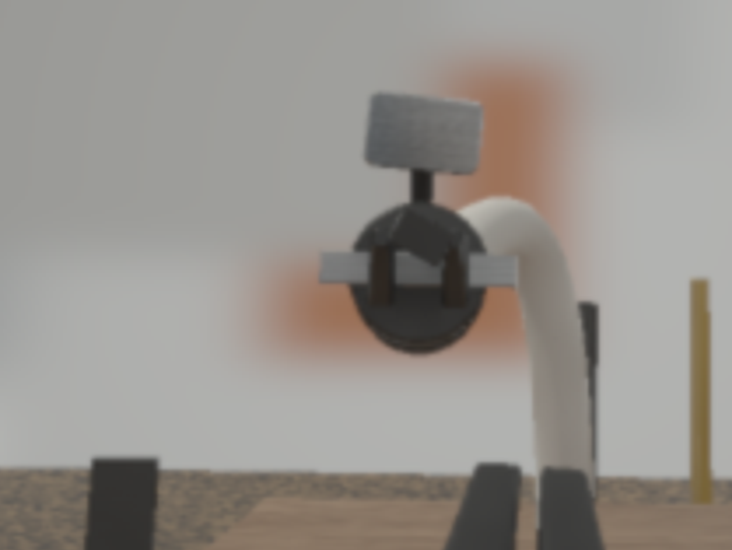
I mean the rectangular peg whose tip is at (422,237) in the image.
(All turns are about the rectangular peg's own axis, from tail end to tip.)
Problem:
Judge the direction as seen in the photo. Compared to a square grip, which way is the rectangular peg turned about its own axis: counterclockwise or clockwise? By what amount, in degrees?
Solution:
Clockwise, 27 degrees
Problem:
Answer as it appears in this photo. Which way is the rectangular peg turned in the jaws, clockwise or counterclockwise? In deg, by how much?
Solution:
Clockwise, 27 degrees
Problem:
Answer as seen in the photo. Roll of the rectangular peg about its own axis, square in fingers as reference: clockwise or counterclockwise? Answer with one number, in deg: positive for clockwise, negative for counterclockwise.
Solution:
+27
